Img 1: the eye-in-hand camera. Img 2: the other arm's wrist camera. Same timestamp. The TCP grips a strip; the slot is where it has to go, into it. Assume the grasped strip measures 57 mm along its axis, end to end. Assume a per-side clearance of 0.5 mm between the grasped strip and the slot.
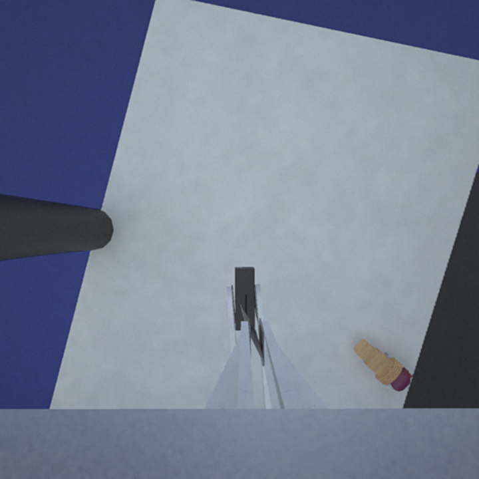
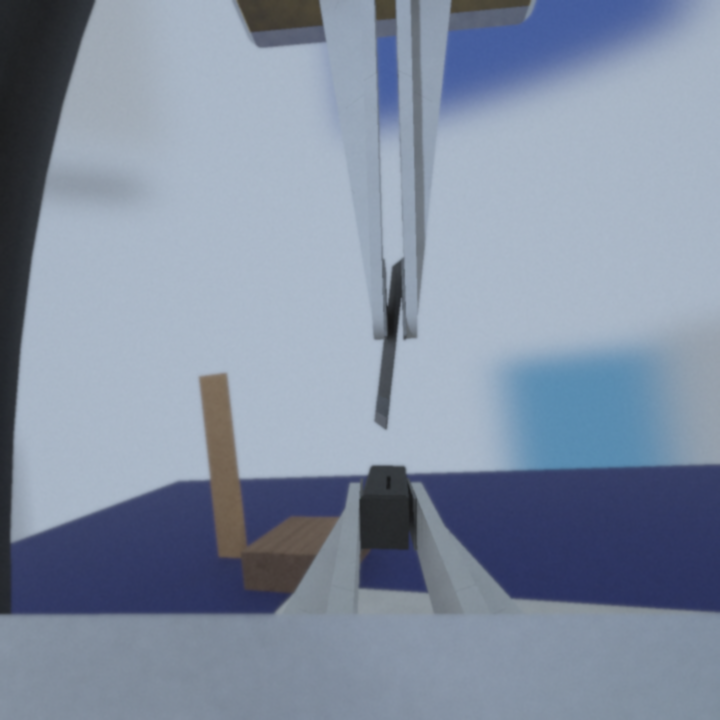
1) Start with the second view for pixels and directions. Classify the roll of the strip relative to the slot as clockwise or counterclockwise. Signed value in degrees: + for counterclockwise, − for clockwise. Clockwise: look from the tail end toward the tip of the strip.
15.2
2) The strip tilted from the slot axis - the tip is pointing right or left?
left
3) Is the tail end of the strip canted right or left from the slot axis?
right
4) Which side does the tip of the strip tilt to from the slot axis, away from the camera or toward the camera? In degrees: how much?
away, 0.9 degrees
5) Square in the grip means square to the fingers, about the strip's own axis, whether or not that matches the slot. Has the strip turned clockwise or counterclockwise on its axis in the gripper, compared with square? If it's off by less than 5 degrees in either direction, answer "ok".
counterclockwise
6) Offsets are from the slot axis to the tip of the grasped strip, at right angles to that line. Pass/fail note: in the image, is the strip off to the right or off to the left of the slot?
Off to the left
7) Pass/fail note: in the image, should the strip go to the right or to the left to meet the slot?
To the right
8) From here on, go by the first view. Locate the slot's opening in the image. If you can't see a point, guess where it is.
[246, 307]
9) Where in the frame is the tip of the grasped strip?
[243, 316]
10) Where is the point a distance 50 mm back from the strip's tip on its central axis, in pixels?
[257, 342]
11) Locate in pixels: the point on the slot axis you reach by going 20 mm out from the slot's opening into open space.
[247, 314]
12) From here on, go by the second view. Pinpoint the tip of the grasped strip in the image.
[380, 425]
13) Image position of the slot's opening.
[388, 481]
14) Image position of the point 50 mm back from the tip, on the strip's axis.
[396, 282]
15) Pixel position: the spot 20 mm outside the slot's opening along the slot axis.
[387, 424]
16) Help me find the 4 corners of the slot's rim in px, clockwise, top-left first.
[387, 475], [391, 475], [390, 489], [385, 489]
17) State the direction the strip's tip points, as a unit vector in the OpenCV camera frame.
[-0.11, 0.99, 0.00]
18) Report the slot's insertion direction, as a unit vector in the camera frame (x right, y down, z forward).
[0.01, 1.00, -0.03]
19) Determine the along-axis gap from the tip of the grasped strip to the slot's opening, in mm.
19.6 mm
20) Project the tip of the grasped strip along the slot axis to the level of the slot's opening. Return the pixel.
[380, 482]
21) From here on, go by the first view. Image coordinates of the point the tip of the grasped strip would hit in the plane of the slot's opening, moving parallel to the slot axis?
[242, 309]
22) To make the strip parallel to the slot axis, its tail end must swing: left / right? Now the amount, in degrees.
left, 7.0 degrees
